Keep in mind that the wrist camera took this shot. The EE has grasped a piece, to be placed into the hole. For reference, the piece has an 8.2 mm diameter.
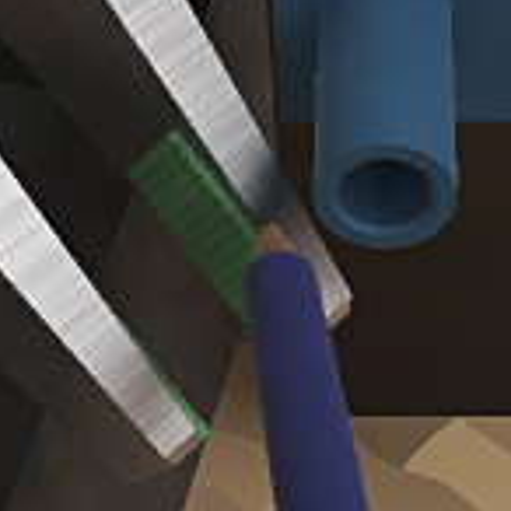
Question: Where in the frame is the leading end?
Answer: (268, 218)
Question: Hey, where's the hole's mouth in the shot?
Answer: (385, 198)
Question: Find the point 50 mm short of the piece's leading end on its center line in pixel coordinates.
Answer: (310, 449)
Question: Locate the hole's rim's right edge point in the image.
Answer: (432, 199)
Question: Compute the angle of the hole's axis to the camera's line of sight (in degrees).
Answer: 44.8 deg
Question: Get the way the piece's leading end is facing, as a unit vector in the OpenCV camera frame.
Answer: [-0.12, -0.55, 0.83]
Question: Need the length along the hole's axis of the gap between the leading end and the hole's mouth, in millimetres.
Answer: 2.4 mm
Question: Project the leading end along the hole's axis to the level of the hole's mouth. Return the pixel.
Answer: (268, 204)
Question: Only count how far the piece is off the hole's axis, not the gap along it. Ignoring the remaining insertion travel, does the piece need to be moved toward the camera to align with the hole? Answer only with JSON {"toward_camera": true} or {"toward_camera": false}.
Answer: {"toward_camera": true}
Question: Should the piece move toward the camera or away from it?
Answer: toward
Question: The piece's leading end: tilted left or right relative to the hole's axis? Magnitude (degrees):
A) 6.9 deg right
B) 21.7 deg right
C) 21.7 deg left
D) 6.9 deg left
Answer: D
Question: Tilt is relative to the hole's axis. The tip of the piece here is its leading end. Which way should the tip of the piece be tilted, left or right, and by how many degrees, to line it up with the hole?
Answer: Right, 6.9 degrees
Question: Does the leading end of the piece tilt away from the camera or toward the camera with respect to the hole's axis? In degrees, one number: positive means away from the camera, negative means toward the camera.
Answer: 20.4
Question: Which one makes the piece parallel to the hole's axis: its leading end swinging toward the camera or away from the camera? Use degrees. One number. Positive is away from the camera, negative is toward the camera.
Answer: -20.4
